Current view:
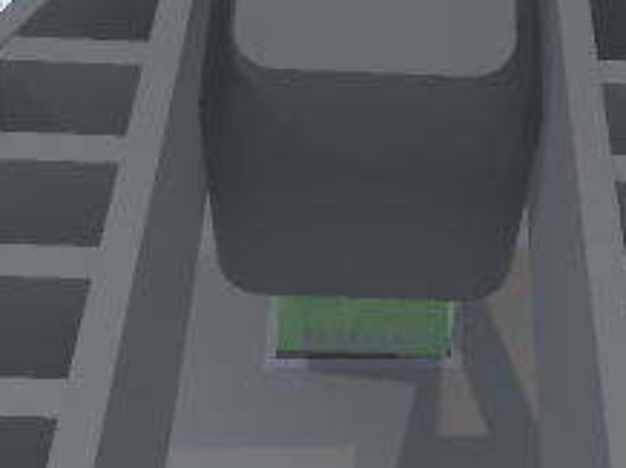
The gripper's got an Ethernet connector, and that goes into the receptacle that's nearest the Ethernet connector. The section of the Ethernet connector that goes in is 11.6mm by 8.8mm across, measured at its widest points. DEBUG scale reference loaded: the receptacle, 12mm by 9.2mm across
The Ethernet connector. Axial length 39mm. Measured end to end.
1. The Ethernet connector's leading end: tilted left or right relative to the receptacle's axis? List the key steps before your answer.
Leading end at [362, 306]
30 mm back along its center line: [373, 79]
If it were straight, that would be at [310, 76]
The difference has a component of 60.1 px right
At about 18.82 px/mm, that's 60.1 / 18.82 = 3.2 mm
Its top leans asin(3.2 / 30) = 6° that way, so its leading end points left
=> left

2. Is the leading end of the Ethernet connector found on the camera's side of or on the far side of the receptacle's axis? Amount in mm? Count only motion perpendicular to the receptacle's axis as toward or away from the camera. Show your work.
Leading end at [362, 306], receptacle at [365, 309]
Gap along the axis ≈ 2.3 mm
Pushed straight in, it lands at [365, 320]
Its miss has a component of 10.6 px towards the camera
Scale that way ≈ 13.82 px/mm
Offset = 10.6 / 13.82 = 0.8 mm
=> camera's side, 0.8 mm

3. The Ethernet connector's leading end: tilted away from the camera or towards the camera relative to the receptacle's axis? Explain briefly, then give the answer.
If it were straight, the Ethernet connector would be seen about 24° from end-on
It's seen about 23° from end-on
Its top leans 24 - 23 = 1° towards the camera, so its leading end points away from the camera
=> away

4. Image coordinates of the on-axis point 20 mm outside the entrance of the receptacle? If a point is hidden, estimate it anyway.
[334, 172]
